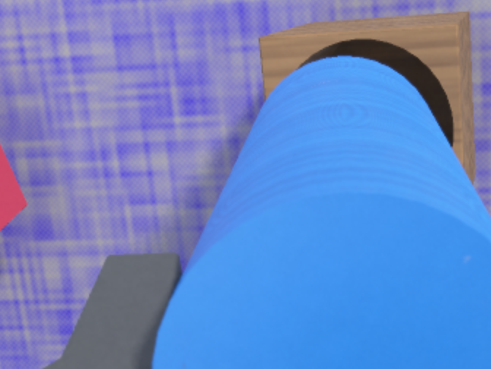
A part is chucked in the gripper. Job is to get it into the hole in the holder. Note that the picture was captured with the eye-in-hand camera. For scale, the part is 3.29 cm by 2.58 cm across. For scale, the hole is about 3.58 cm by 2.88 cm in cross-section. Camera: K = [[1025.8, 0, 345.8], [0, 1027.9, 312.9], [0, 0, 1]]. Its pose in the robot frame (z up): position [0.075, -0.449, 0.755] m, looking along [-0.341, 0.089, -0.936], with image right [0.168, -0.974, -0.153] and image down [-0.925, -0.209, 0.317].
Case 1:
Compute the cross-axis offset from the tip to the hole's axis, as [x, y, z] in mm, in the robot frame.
[-0.1, 0.0, 0.0]
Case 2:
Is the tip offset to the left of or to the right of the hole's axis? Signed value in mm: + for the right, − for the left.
0.0
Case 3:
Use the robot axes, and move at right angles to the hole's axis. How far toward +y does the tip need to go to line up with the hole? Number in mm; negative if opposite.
0.0
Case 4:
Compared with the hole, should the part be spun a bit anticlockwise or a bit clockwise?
anticlockwise
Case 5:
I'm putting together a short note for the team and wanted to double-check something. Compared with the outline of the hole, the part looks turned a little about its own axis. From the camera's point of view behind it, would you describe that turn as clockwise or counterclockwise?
Clockwise
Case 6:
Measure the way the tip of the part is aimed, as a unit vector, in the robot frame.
[-0.01, 0.16, -0.99]
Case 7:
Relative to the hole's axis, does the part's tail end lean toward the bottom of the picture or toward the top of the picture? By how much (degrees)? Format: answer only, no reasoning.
1° down
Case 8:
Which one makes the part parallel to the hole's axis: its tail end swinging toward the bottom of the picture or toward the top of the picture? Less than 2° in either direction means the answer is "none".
none
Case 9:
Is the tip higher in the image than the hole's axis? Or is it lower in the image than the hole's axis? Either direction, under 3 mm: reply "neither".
neither
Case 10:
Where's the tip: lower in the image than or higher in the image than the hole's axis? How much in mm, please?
0.1 mm higher
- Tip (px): (344, 151)
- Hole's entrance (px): (363, 132)
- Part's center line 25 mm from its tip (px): (346, 182)
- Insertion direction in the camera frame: [0.15, -0.32, 0.94]
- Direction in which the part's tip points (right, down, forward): [-0.01, -0.34, 0.94]
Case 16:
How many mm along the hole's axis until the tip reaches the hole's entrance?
Hard to tell when looking along the axis: roughly 14 to 36 mm. A side view would settle it.
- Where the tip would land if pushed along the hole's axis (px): (363, 131)
